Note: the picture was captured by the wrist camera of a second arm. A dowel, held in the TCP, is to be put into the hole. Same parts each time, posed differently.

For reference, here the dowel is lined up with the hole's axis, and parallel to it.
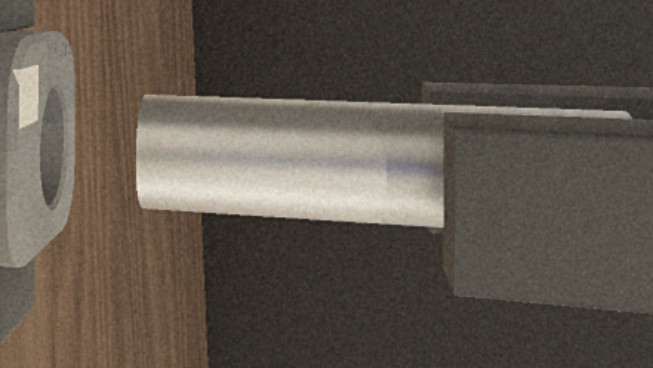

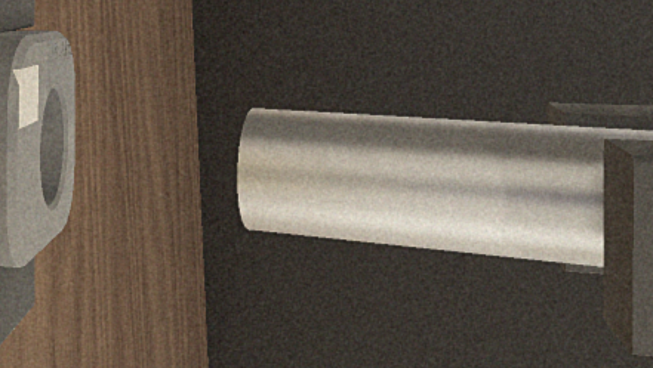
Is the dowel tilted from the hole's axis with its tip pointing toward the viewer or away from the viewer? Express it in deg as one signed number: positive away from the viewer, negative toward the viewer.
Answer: 10

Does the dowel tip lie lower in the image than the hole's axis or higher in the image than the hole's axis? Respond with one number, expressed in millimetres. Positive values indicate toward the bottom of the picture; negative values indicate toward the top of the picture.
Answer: 1

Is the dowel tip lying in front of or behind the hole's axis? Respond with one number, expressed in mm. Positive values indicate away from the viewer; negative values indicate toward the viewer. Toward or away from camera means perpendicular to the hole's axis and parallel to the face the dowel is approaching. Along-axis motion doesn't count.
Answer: -4

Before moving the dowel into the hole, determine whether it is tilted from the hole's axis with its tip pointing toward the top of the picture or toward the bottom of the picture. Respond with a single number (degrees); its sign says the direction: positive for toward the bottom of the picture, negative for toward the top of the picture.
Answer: -2
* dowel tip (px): [252, 168]
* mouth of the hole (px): [54, 146]
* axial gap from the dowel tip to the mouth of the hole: 24 mm

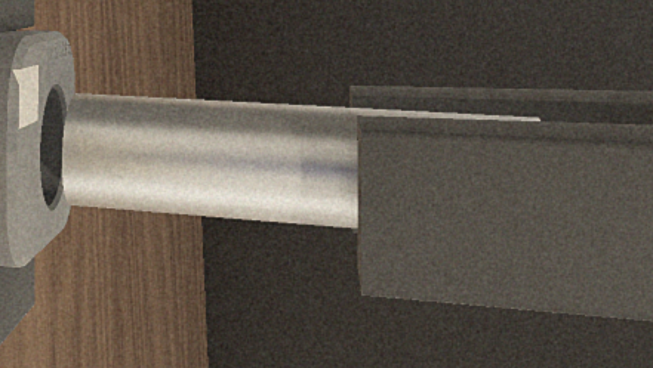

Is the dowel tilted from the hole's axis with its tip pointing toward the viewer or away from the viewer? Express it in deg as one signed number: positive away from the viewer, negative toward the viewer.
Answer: 0

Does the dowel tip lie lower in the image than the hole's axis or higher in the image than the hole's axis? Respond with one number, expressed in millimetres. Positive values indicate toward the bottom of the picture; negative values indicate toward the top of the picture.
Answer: 0

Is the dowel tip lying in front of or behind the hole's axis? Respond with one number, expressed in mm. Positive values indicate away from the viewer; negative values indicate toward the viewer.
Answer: 0

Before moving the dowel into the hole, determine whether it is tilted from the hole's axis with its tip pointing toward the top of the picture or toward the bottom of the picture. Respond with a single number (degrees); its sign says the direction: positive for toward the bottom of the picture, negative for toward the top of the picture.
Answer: -1
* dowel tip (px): [74, 148]
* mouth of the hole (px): [54, 146]
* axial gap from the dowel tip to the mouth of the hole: 2 mm

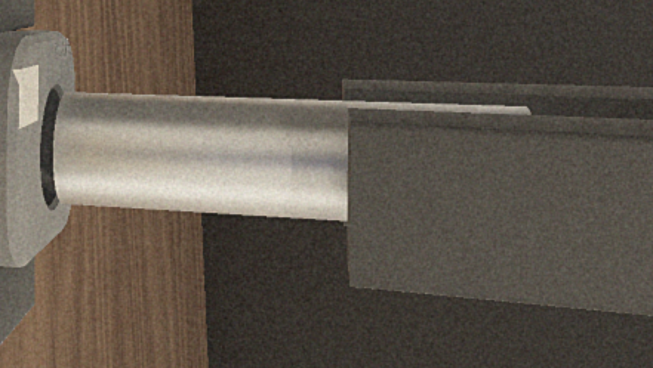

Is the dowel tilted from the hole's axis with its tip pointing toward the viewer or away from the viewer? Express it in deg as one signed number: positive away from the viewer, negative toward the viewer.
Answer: 0

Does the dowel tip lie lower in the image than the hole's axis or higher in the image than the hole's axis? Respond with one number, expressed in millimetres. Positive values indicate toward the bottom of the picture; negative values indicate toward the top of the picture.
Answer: 0

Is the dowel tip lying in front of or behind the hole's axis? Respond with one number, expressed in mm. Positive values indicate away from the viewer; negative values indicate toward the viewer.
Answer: 0

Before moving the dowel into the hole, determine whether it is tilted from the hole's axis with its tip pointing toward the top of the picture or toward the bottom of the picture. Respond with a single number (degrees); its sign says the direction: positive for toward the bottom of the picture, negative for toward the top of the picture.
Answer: 0
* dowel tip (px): [65, 147]
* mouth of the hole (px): [54, 146]
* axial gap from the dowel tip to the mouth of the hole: 1 mm

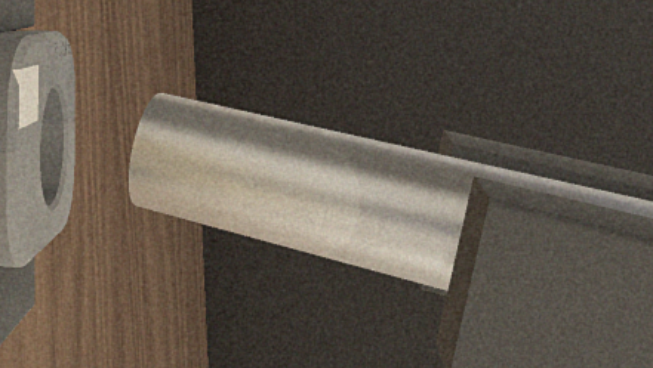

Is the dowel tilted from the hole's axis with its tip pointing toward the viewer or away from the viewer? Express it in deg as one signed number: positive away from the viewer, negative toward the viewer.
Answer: 9

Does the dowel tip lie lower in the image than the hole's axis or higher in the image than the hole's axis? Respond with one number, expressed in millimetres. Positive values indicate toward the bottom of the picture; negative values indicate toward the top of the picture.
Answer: 0

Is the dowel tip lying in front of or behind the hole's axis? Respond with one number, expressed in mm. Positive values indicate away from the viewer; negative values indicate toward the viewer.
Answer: -3

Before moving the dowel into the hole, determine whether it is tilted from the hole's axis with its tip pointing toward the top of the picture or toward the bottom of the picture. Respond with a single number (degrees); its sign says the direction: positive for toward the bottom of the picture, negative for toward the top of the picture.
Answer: -11
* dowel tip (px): [149, 149]
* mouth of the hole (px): [54, 146]
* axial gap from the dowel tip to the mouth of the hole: 12 mm
